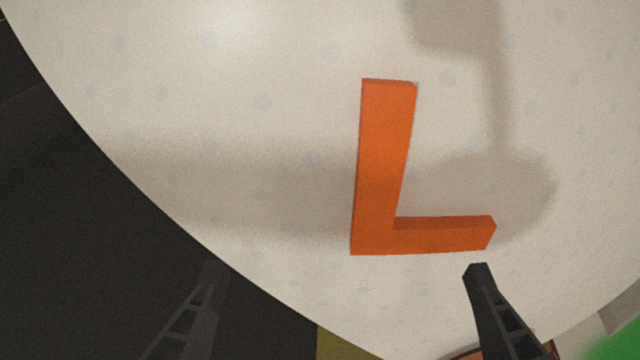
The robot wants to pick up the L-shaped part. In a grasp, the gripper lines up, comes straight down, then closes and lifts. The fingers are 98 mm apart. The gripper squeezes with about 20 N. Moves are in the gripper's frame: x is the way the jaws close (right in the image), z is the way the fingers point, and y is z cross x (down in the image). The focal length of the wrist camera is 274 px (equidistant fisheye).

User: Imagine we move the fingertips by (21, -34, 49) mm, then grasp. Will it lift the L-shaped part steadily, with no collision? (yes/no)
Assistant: yes
